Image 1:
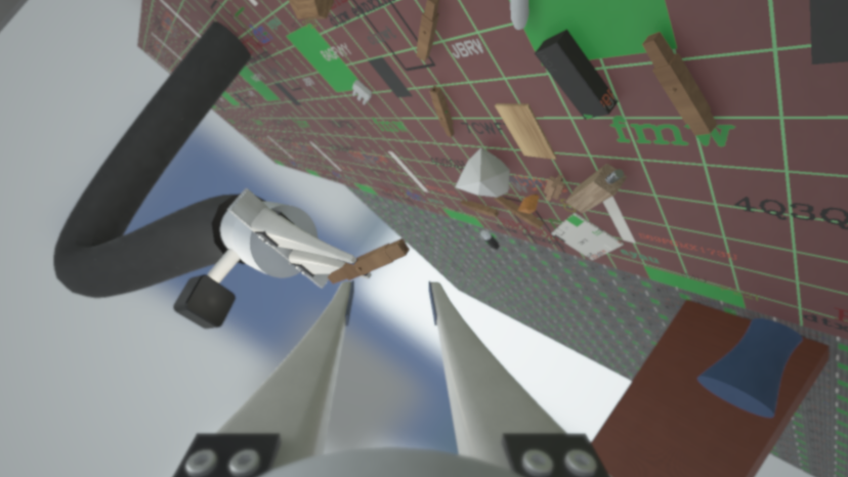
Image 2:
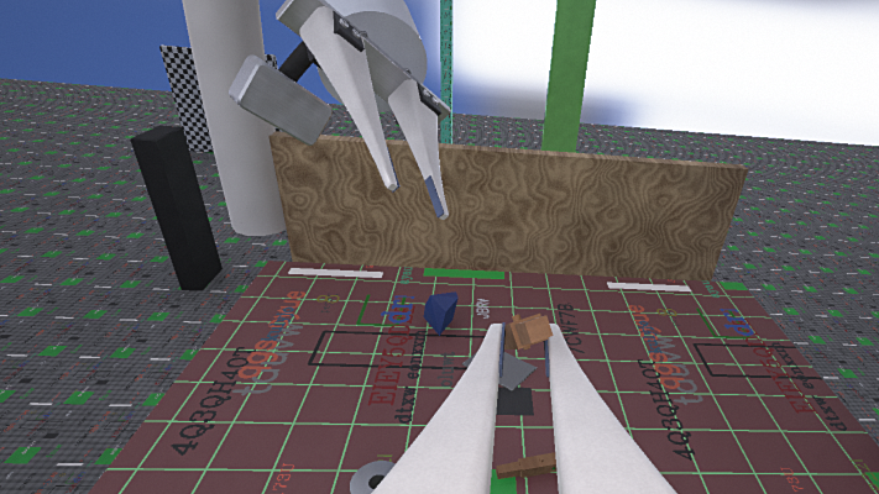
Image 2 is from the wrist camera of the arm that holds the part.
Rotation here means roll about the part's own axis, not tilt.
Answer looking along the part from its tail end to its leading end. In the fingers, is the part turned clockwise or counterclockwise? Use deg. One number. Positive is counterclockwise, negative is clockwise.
19
